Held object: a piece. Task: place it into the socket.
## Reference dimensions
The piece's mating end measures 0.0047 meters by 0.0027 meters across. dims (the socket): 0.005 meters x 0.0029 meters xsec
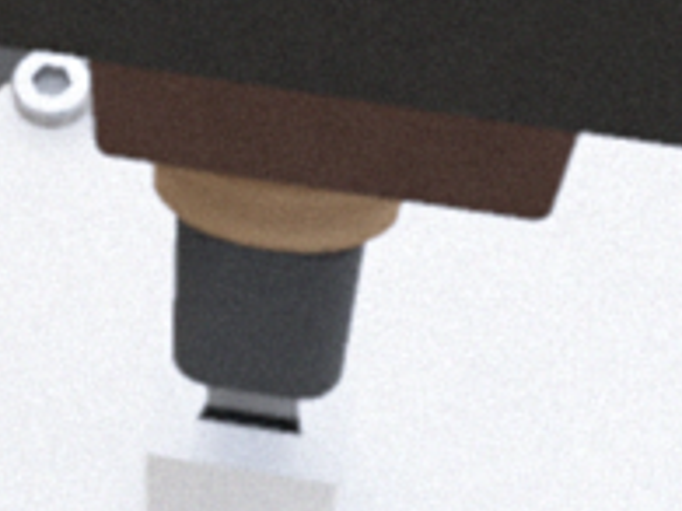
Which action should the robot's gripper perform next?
It's lined up and straight, so push it straight in.
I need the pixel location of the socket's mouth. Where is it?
[254, 399]
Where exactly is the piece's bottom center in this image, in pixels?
[255, 389]
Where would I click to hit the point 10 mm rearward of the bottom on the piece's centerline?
[265, 287]
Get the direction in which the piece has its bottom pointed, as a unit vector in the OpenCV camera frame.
[0.00, 0.37, 0.93]
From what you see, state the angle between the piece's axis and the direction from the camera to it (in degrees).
28.5
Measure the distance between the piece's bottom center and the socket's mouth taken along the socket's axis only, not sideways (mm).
1.0
